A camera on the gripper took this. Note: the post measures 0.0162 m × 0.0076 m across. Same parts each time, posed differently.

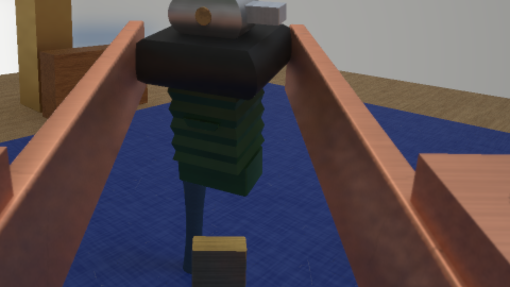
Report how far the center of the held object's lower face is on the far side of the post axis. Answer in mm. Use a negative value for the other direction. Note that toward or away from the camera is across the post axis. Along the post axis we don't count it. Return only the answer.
2.7
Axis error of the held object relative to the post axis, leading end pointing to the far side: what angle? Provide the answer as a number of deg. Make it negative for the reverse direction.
9
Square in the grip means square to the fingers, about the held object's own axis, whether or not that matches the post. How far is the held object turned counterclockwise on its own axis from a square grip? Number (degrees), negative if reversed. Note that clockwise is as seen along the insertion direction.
-26
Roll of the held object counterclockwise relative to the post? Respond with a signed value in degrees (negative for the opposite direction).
-26
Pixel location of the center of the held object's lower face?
(221, 176)
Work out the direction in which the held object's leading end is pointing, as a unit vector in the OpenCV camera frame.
[0.03, 0.95, 0.32]
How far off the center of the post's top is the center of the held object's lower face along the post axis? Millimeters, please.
20.2 mm

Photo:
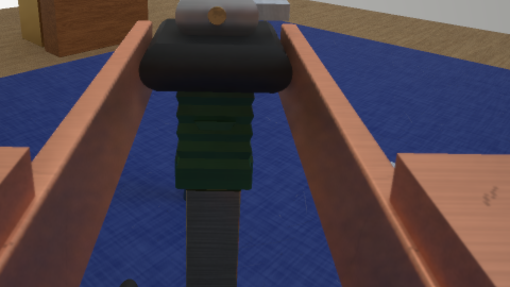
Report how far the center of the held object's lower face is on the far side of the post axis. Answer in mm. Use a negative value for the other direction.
0.0
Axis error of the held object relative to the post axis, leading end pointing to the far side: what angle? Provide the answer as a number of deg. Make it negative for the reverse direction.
0
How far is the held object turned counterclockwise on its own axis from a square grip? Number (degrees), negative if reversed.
0
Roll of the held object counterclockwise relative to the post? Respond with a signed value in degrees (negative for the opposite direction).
0
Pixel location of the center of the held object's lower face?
(213, 176)
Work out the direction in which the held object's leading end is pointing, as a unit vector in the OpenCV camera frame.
[-0.03, 0.95, 0.31]
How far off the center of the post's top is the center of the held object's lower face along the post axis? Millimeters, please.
2.4 mm

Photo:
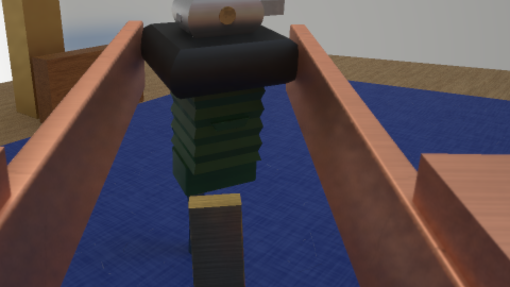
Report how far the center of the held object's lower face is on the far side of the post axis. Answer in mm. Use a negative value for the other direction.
-3.4
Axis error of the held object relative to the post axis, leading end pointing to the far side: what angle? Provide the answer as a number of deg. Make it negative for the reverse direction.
8
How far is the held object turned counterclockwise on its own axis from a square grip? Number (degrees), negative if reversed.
23
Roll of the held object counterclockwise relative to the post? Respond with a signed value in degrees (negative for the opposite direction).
22
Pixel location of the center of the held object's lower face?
(213, 176)
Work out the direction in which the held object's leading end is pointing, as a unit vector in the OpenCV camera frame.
[-0.03, 0.95, 0.31]
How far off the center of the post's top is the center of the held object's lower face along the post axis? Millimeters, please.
9.5 mm

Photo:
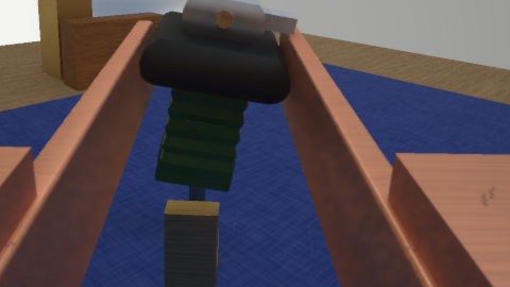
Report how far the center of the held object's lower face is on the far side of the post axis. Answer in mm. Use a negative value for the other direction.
1.6
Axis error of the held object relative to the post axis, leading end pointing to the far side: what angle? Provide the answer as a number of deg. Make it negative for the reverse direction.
7
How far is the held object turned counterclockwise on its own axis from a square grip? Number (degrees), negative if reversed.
-1
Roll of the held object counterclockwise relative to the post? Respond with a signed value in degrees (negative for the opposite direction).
3
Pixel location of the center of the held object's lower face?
(193, 173)
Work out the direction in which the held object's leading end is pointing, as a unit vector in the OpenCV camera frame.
[-0.19, 0.92, 0.34]
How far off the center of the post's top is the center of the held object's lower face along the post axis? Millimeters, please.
10.5 mm

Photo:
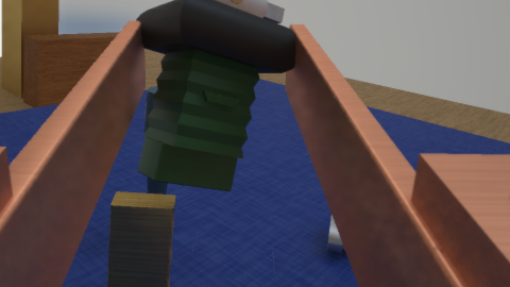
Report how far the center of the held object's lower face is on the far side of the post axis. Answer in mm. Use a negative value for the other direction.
-1.8
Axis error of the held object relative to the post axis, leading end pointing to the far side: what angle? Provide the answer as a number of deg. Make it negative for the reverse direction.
-18
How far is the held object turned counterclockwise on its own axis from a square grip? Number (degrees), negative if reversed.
29
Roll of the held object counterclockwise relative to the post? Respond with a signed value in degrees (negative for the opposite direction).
26
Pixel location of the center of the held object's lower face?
(184, 181)
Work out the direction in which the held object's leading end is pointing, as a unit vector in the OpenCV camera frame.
[-0.21, 0.97, -0.16]
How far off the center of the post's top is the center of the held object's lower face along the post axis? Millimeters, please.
6.4 mm

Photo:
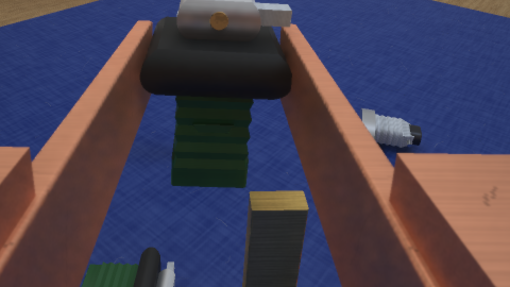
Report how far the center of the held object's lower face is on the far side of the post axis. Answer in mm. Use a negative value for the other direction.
7.9
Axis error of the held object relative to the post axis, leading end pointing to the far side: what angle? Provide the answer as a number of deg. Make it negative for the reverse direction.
-4
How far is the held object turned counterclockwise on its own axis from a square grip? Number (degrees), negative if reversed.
1
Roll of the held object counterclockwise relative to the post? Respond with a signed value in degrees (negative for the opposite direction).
-1
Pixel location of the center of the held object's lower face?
(208, 173)
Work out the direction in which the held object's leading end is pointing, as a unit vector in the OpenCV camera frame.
[-0.07, 0.93, 0.37]
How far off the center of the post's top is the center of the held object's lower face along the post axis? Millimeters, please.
0.9 mm

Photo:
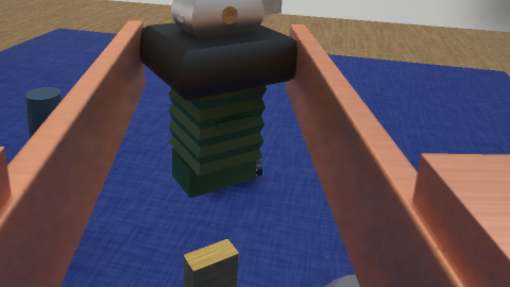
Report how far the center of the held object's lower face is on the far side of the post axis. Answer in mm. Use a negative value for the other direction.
0.3
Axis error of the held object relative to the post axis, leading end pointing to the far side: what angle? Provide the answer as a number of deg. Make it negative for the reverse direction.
0
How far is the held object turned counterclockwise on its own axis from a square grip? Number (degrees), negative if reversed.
28
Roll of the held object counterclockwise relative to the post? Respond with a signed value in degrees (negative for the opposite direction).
0
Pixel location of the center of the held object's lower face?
(214, 176)
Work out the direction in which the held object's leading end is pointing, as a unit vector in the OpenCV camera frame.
[-0.03, 0.95, 0.31]
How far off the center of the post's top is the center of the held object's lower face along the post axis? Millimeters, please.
28.0 mm

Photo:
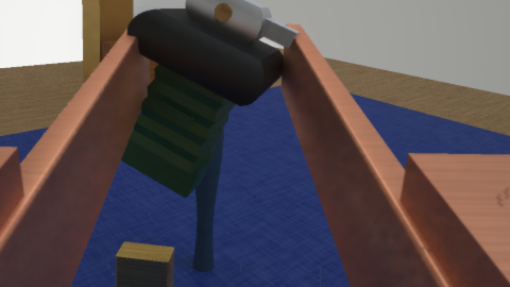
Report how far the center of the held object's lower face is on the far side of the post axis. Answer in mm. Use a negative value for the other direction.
-0.9
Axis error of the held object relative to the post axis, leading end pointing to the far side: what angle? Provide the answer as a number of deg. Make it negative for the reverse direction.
7
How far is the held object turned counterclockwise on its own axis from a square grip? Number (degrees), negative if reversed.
-19
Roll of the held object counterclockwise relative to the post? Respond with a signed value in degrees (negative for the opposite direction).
-10
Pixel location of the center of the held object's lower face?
(162, 170)
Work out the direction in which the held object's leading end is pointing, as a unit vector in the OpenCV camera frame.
[-0.39, 0.89, 0.22]
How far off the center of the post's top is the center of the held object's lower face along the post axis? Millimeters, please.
26.4 mm
